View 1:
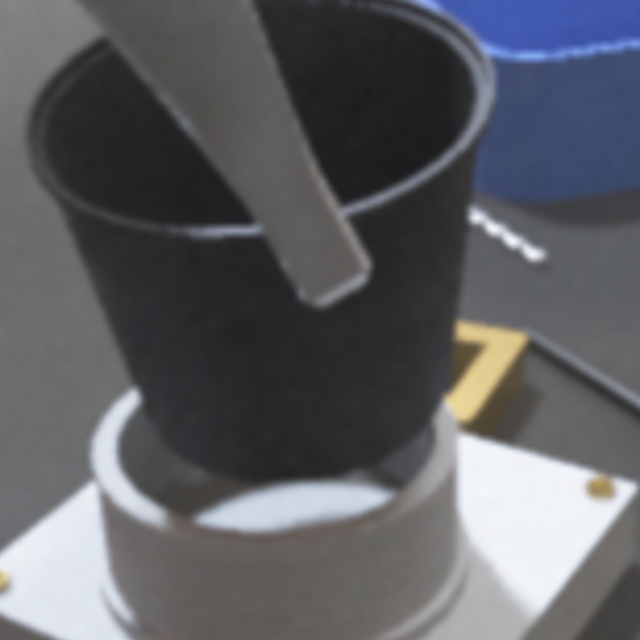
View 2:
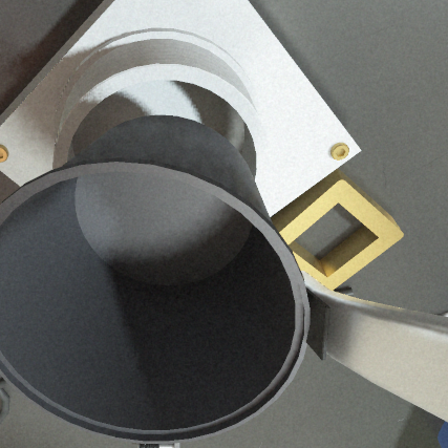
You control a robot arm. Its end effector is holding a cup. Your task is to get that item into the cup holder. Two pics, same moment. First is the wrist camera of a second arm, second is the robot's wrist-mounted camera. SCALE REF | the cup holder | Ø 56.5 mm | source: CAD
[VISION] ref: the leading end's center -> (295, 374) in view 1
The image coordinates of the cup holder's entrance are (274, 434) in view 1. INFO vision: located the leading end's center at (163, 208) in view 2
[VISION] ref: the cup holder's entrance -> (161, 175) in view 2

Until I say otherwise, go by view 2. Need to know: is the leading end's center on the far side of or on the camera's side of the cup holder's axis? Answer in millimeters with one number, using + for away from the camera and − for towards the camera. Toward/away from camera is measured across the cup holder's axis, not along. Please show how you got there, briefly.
View 2: leading end at (163, 208), cup holder at (161, 175)
View 1: leading end at (295, 374), cup holder at (274, 434)
Let g be the gap along the axis, d the offset away from view 2's camera, and s the offset to the right in view 2
s ≈ -0.5 mm
In view 2 it looks 9.2 mm out along the axis: 0.47 g + 0.88 d = 9.2
In view 1 it looks 10.1 mm out along the axis: 0.84 g + 0.15 d + 0.52 s = 10.1
Solving: g = 11.6 mm, d = 4.3 mm
Final answer: 4.3
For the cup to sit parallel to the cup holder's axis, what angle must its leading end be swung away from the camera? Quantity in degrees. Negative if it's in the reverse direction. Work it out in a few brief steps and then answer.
If it were straight, the cup would be seen about 32° from end-on
It's seen about 26° from end-on
Its back end leans 32 - 26 = 6° towards the camera, so its leading end points away from the camera
Final answer: -6
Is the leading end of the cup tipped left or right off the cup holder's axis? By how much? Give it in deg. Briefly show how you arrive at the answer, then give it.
Leading end at (163, 208)
50 mm back along its center line: (135, 311)
If it were straight, that would be at (174, 330)
The difference has a component of 36.3 px left
At about 4.67 px/mm, that's 36.3 / 4.67 = 7.8 mm
Its back end leans asin(7.8 / 50) = 9° that way, so its leading end points right
Final answer: right, 9°
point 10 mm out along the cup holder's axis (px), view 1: (271, 385)
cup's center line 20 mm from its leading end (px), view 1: (282, 283)
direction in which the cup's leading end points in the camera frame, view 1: [0.13, 0.75, 0.65]
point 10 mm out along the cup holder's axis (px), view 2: (163, 192)
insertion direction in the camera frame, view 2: [-0.02, -0.64, 0.77]
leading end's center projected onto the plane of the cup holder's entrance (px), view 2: (161, 188)
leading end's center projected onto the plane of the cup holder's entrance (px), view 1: (298, 430)
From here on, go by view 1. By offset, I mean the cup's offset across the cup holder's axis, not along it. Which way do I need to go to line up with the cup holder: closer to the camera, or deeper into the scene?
Closer to the camera.
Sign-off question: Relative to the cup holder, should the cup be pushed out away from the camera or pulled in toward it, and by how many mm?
In toward the camera, 0.8 mm
